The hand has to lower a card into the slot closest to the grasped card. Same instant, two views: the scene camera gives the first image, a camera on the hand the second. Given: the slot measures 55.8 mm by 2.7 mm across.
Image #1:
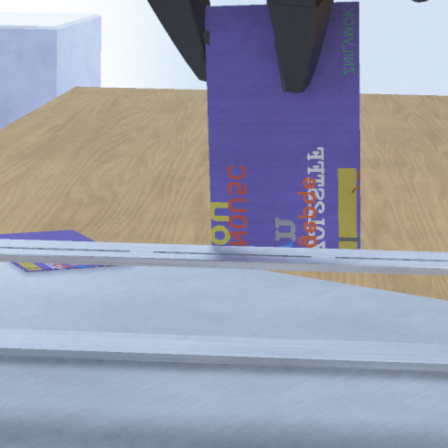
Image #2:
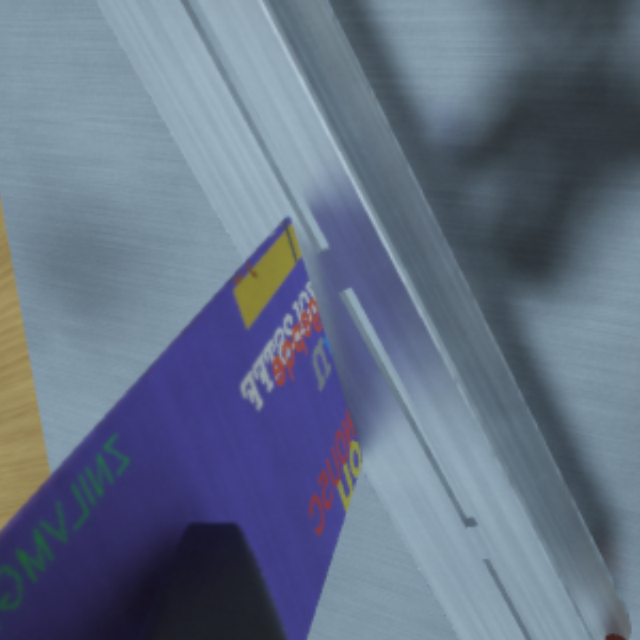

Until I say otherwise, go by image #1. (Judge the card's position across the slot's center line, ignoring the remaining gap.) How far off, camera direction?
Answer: 8 mm too far from the camera.

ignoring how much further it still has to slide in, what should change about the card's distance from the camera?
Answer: make it closer

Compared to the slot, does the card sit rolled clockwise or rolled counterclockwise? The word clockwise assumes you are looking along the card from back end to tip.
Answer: clockwise

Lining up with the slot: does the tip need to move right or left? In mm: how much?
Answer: left, 19 mm

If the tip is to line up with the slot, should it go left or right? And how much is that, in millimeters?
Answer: left, 19 mm

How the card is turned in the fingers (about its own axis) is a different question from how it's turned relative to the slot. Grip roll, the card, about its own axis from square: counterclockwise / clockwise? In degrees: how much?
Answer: counterclockwise, 19°

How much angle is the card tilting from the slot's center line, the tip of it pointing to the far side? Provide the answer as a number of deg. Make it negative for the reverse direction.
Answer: 1

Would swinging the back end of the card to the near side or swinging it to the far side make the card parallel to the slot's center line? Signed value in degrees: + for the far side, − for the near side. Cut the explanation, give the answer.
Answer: 1

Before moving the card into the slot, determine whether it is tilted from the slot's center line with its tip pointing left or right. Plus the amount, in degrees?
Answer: right, 3°

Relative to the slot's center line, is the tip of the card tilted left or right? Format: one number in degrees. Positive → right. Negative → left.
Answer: 3

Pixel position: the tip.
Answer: (285, 247)

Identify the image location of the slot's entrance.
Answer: (231, 254)

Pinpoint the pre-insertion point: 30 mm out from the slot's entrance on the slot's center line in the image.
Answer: (234, 170)

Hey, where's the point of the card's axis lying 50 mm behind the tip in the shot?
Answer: (282, 107)

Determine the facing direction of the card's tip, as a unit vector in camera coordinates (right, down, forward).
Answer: [0.05, 0.97, 0.23]

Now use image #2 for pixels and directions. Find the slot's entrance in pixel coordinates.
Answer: (411, 413)

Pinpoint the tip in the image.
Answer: (327, 348)

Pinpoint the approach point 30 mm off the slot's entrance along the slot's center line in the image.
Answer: (376, 516)

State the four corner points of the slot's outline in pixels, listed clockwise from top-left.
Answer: (338, 292), (351, 287), (478, 525), (465, 527)

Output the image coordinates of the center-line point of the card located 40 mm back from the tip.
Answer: (259, 486)

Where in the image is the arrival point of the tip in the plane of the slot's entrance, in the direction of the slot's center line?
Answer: (330, 344)

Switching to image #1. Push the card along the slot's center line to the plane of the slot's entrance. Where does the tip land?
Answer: (284, 251)

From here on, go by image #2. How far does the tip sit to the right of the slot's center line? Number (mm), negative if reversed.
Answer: -19

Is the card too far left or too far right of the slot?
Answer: left

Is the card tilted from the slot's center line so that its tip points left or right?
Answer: left

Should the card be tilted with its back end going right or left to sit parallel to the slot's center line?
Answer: left
